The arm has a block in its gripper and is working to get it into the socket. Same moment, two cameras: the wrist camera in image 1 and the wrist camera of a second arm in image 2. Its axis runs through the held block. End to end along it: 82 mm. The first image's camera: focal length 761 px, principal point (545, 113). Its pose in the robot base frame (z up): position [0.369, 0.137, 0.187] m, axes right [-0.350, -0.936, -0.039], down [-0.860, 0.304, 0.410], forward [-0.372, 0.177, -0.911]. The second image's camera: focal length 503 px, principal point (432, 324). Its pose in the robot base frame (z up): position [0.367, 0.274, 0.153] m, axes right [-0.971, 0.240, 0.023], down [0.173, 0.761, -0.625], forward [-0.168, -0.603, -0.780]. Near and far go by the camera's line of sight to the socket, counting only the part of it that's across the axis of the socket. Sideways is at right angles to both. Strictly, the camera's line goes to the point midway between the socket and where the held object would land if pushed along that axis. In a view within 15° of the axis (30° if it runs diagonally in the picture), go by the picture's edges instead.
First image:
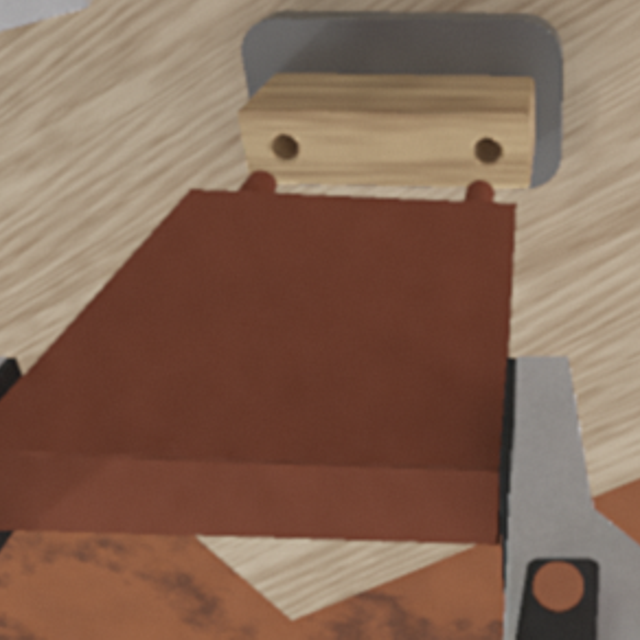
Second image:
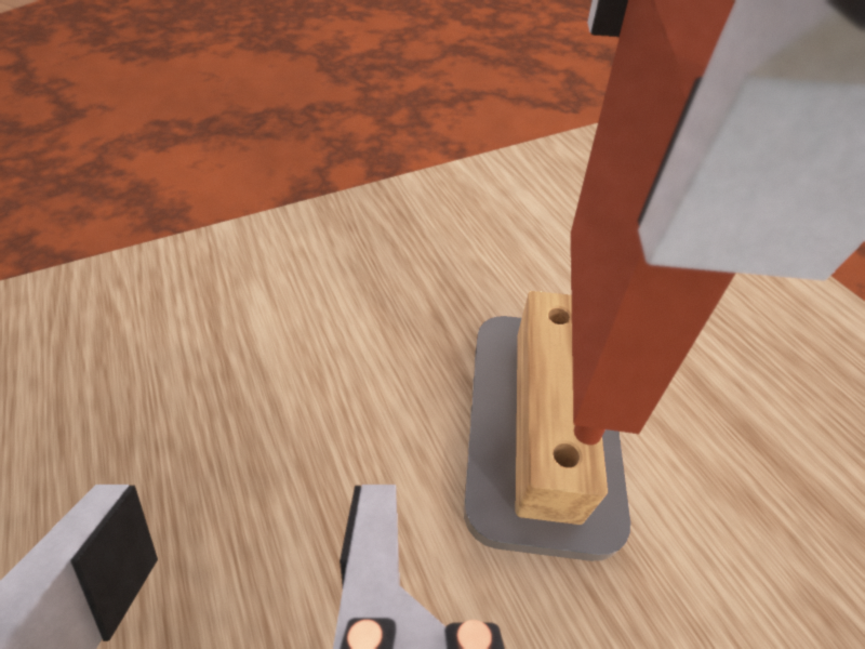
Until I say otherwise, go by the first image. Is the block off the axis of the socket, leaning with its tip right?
no
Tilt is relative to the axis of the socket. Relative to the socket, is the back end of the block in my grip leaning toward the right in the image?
Yes
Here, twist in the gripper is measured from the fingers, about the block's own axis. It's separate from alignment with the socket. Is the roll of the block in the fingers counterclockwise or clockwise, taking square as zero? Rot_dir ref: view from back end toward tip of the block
clockwise
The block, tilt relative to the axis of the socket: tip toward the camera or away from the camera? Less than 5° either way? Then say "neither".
neither
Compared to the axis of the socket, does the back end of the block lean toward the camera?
yes
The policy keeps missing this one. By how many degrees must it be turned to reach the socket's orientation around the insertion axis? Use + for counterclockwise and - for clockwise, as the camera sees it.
3°
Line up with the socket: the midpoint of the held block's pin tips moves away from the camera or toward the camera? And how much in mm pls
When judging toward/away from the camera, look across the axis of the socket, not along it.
3.0 mm toward
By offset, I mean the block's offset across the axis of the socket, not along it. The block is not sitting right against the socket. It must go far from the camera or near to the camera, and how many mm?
Near to the camera, by 3.0 mm.
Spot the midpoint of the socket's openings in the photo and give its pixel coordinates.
(385, 150)
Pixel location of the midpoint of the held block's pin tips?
(372, 187)
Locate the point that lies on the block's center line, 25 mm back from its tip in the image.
(345, 248)
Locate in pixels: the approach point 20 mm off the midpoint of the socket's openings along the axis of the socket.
(363, 193)
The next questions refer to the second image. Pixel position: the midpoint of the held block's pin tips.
(584, 356)
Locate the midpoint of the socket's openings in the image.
(562, 377)
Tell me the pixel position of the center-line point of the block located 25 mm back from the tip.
(607, 290)
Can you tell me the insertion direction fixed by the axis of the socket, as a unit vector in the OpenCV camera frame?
[-0.02, 0.63, 0.78]
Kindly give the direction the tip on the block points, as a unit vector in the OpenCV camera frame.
[0.00, 0.67, 0.75]
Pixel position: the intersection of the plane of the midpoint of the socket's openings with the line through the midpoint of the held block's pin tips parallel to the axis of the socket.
(573, 380)
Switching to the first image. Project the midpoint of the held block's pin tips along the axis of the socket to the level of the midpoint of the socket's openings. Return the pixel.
(384, 162)
